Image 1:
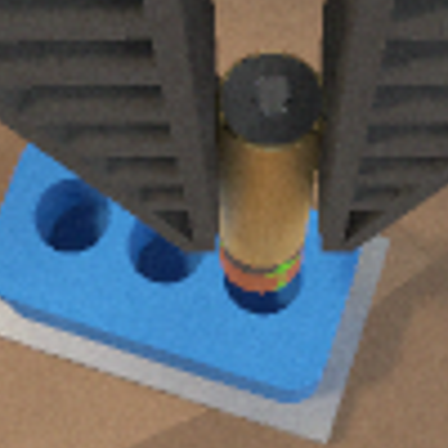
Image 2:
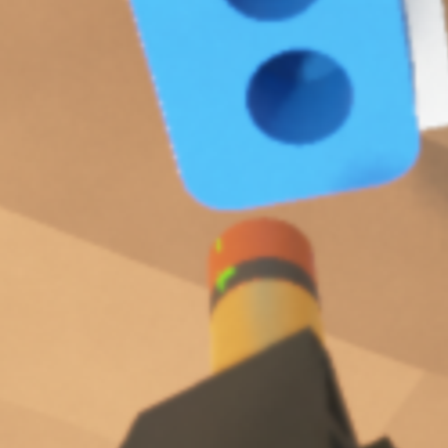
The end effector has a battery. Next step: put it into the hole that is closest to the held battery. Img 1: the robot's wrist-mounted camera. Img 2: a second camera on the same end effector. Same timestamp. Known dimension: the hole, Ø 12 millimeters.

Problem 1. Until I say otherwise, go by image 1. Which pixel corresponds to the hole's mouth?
(263, 275)
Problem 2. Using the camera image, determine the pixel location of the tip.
(260, 253)
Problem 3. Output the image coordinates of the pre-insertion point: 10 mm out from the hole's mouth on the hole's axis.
(262, 259)
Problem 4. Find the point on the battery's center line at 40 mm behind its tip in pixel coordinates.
(270, 116)
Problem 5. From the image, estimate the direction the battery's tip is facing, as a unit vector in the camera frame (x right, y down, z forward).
[-0.03, 0.31, 0.95]
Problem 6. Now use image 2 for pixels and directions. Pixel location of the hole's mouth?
(299, 98)
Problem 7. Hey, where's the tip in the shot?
(260, 260)
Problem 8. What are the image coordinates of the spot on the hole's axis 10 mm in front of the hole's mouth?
(297, 147)
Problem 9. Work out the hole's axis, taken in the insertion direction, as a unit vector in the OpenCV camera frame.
[0.10, -0.72, 0.69]
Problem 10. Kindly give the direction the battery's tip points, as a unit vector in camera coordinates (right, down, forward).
[0.01, -0.71, 0.71]
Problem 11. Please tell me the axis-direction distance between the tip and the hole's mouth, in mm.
27.7 mm
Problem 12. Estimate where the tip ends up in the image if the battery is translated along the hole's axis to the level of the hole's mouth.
(270, 111)
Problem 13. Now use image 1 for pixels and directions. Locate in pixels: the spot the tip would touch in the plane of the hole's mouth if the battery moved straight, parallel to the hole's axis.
(261, 299)
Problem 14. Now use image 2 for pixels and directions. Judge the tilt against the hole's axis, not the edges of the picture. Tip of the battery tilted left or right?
Left
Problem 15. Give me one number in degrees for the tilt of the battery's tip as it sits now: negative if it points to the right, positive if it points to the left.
+5.0°
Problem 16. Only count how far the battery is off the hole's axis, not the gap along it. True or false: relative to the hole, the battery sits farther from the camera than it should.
True
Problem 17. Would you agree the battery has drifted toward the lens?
No
